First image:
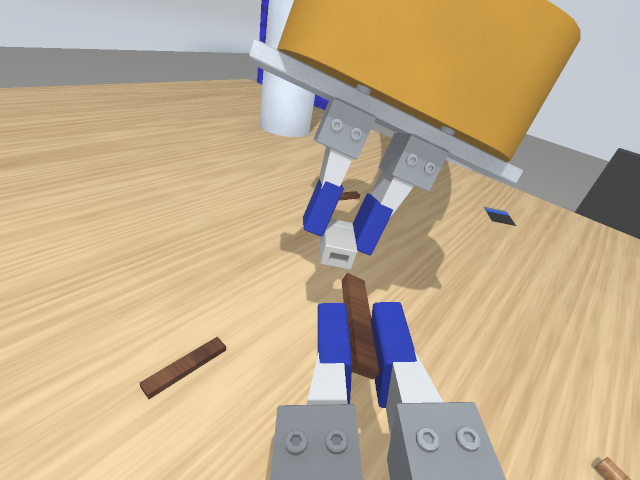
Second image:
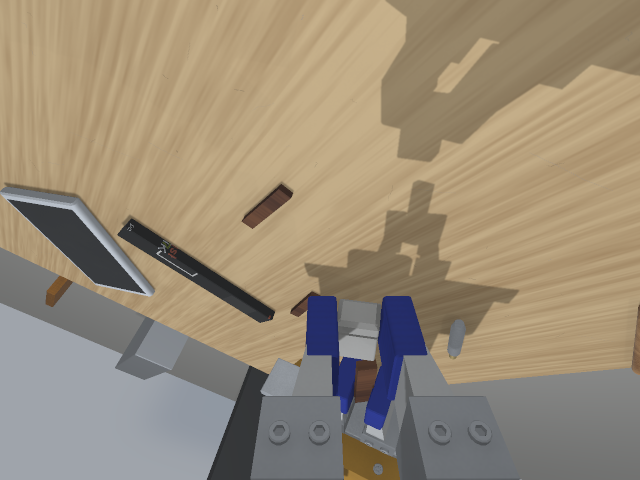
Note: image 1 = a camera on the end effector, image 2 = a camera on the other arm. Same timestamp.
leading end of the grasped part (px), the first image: (353, 280)
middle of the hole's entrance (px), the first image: (338, 258)
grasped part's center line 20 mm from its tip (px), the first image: (358, 319)
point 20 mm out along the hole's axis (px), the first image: (341, 291)
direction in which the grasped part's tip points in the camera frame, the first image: [-0.01, -0.55, 0.83]
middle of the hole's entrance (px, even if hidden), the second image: (356, 345)
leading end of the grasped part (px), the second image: (366, 364)
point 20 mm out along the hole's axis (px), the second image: (355, 367)
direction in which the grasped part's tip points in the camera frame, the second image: [-0.04, -0.65, -0.76]
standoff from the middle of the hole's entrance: 13.6 mm
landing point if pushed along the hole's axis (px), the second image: (368, 349)
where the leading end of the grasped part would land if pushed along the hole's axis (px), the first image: (350, 258)

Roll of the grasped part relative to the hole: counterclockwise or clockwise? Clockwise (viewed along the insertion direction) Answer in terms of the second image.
clockwise

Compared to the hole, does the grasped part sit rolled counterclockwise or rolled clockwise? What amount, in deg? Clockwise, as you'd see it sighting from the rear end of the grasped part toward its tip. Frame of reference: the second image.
clockwise, 16 deg

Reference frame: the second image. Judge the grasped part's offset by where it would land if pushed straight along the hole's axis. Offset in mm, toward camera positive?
0.8 mm

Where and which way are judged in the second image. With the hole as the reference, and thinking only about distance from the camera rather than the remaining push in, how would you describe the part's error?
Closer to the camera than the target

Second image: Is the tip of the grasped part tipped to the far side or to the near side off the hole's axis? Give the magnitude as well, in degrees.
0 deg

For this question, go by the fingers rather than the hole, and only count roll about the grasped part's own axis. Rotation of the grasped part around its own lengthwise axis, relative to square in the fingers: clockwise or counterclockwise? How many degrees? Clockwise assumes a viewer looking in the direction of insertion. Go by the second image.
clockwise, 30 deg

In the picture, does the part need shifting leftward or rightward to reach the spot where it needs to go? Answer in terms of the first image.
It needs shifting leftward.

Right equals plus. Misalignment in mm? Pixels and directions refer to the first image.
4.5 mm

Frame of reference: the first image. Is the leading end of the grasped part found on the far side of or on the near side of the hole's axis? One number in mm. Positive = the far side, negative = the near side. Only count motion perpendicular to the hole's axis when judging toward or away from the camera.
0.9

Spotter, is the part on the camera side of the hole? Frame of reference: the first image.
No
